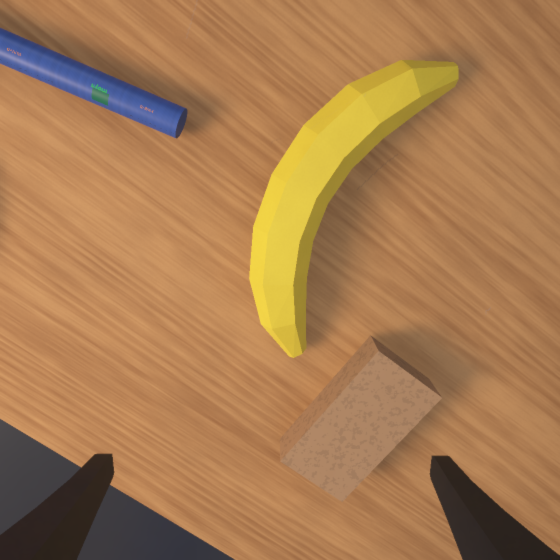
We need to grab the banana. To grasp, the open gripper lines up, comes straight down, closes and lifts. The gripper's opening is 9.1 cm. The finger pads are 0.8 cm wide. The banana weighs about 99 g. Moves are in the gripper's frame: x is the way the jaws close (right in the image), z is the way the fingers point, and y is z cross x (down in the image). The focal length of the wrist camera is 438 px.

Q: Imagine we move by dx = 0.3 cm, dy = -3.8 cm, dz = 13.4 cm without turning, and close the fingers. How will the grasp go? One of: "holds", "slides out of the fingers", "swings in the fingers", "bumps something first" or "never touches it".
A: holds

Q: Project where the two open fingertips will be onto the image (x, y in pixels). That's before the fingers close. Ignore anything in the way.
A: (201, 246) and (363, 247)

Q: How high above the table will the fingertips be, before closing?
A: 0.7 cm

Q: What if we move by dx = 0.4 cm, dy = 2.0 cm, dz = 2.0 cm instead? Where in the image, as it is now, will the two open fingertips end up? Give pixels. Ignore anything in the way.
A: (150, 475) and (416, 476)

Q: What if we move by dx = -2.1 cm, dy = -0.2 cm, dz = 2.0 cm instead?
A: (70, 417) and (346, 418)

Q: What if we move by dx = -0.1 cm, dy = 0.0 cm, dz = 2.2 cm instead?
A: (133, 419) and (405, 421)

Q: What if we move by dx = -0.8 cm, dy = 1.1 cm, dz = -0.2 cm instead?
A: (86, 502) and (401, 503)

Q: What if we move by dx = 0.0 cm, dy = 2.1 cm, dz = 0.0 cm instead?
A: (119, 523) and (423, 524)

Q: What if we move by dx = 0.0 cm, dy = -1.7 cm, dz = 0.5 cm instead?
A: (114, 400) and (430, 402)

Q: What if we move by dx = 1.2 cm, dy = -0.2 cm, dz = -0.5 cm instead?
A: (150, 468) and (481, 470)
